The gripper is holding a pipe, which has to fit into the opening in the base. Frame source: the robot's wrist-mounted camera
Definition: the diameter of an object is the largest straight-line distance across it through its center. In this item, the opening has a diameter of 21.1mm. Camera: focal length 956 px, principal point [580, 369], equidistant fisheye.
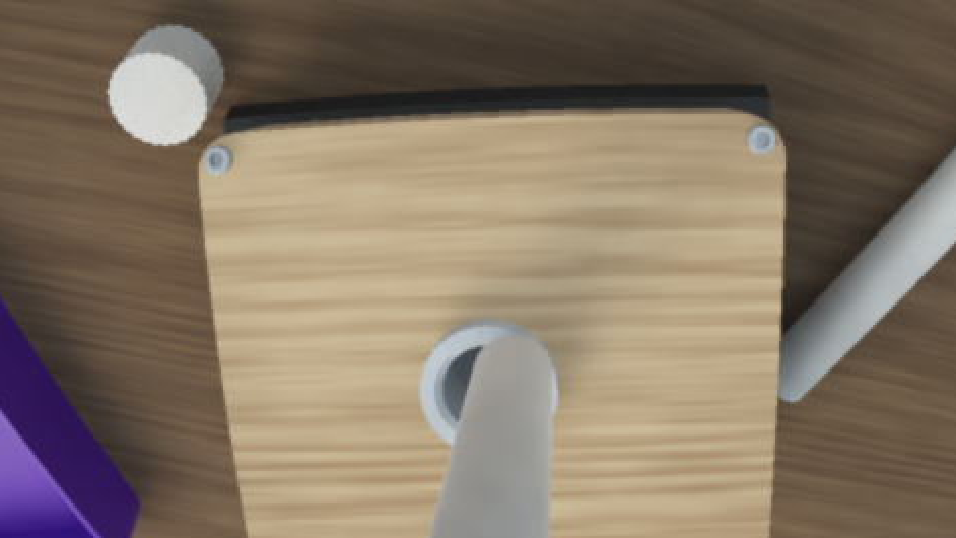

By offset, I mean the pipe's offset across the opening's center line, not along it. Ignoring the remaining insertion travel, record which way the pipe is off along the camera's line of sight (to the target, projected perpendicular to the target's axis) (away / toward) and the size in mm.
Toward, 7 mm
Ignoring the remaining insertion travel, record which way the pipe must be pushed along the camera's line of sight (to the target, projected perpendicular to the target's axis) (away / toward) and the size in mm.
Away, 7 mm
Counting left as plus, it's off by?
-5 mm
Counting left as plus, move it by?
5 mm
